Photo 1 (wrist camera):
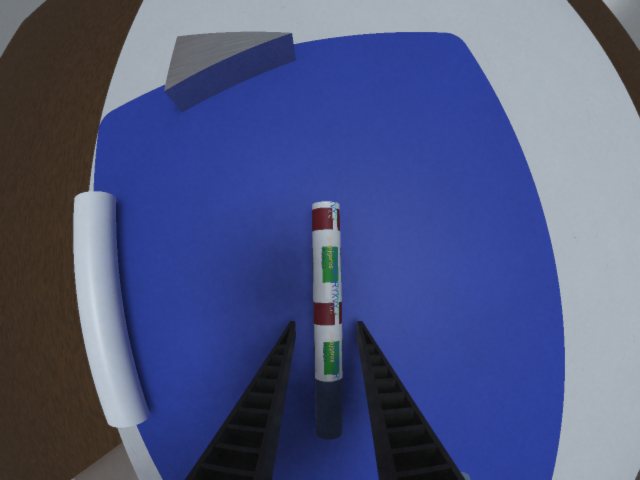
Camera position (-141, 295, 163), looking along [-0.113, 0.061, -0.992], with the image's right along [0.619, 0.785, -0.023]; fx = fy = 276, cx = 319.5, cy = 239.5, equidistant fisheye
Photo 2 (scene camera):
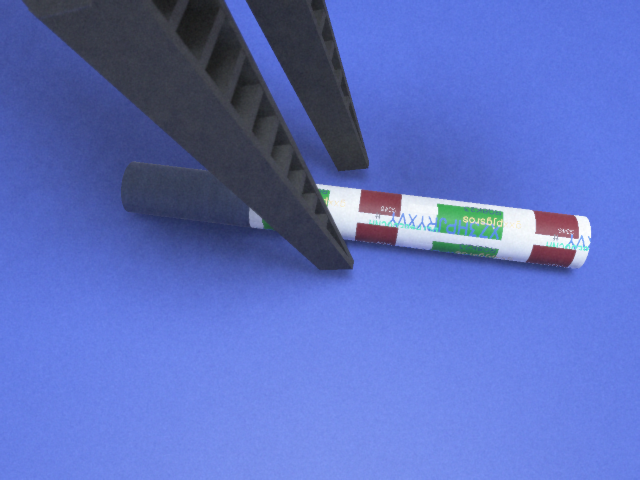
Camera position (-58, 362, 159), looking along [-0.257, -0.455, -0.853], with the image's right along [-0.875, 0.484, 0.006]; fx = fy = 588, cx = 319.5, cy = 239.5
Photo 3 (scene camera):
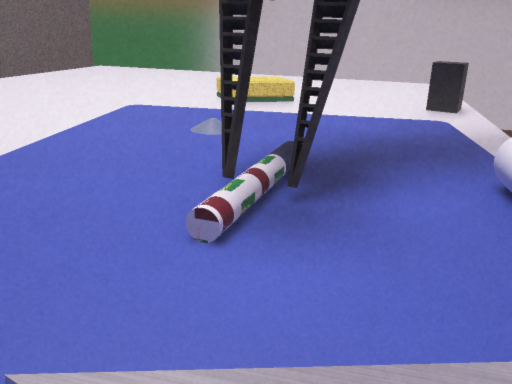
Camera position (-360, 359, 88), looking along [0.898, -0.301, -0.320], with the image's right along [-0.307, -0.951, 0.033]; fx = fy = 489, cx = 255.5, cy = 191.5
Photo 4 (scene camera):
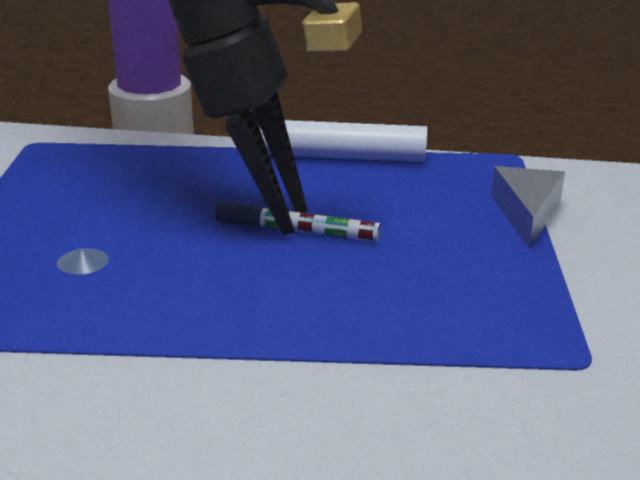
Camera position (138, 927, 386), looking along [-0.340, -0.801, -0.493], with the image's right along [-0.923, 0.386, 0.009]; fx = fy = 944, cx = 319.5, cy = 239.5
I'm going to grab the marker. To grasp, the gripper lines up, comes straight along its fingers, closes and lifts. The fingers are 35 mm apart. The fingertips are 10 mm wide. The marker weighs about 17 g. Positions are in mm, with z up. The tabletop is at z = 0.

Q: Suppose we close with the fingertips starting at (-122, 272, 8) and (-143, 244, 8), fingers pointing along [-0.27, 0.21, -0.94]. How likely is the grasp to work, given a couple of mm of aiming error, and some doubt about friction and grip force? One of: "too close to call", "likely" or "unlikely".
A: unlikely
